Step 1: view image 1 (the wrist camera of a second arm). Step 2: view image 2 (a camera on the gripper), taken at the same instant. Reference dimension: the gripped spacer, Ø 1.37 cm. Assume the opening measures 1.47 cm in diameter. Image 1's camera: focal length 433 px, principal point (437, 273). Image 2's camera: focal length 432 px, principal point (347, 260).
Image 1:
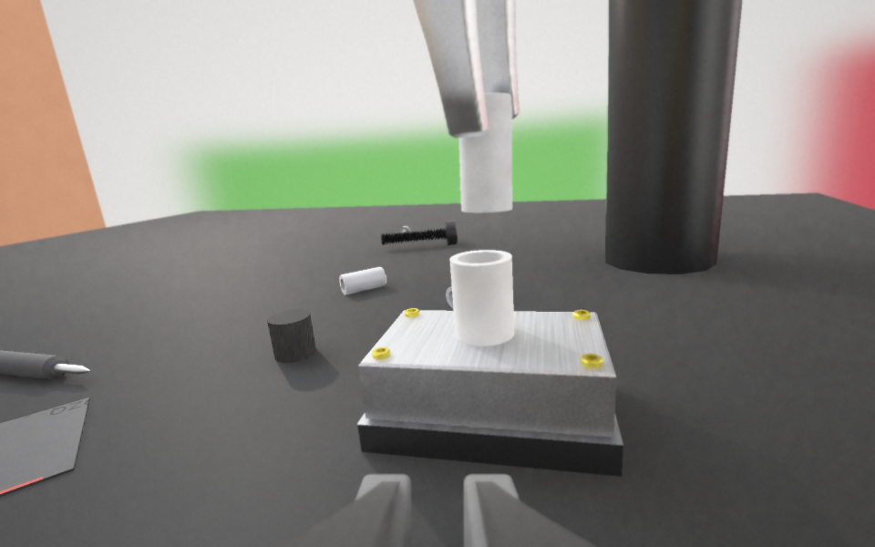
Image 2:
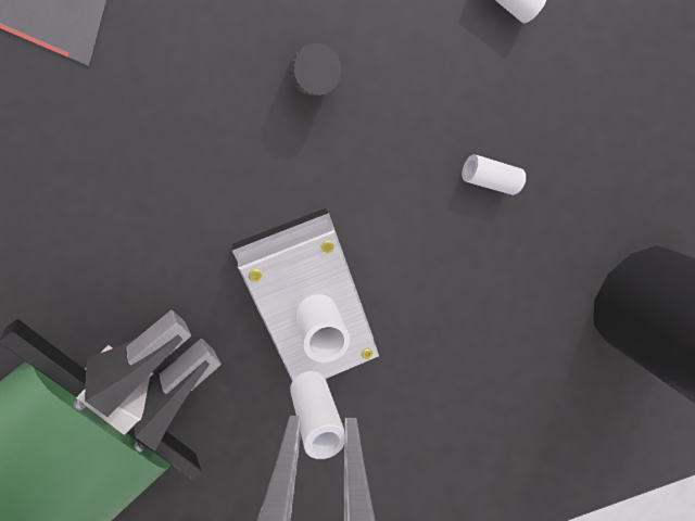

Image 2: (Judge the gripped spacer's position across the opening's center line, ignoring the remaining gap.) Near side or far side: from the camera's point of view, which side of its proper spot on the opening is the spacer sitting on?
Far side
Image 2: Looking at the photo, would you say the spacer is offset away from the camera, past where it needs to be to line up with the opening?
Yes
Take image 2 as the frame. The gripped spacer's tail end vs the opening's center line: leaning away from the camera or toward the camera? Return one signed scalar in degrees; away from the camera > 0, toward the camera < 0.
1.0
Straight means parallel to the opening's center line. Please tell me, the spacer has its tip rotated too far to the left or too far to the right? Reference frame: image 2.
Too far to the left.
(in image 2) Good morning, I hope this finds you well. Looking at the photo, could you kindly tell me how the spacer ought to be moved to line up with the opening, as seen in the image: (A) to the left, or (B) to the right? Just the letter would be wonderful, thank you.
B
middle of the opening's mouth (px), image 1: (480, 257)
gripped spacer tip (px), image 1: (486, 209)
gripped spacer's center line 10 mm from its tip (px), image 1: (486, 172)
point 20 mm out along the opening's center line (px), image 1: (477, 192)
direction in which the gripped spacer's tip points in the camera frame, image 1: [0.05, 0.97, 0.24]
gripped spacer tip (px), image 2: (308, 386)
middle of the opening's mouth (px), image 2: (327, 342)
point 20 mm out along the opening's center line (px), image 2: (337, 370)
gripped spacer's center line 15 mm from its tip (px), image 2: (316, 413)
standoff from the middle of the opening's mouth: 16 mm
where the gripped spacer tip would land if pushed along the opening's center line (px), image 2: (302, 361)
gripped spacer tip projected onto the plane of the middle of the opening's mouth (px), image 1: (489, 267)
